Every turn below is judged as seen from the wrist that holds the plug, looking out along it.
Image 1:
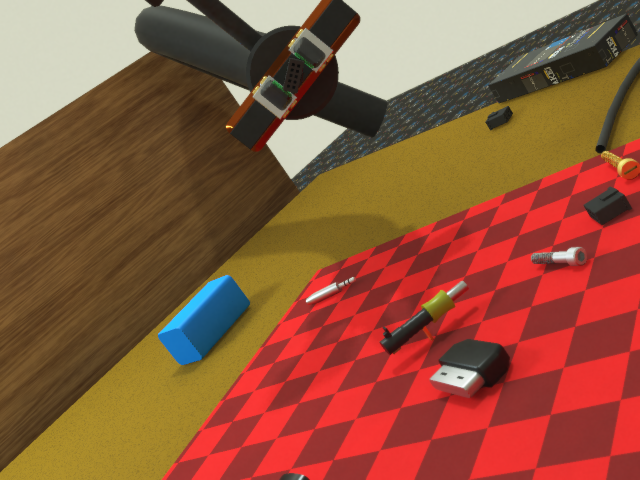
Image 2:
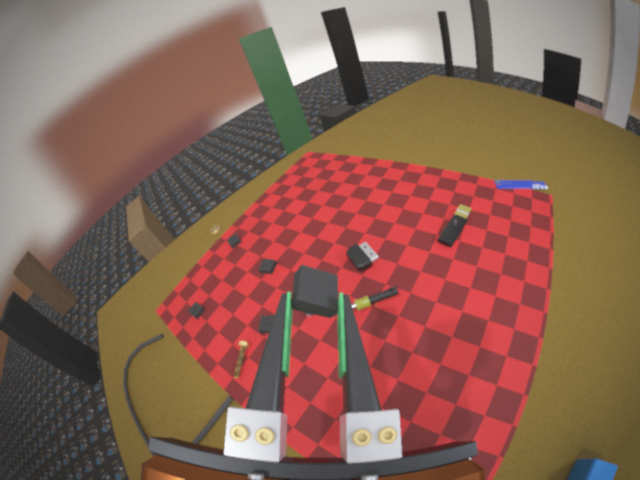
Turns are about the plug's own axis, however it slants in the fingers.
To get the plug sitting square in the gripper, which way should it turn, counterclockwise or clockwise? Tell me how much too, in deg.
Counterclockwise, 25°
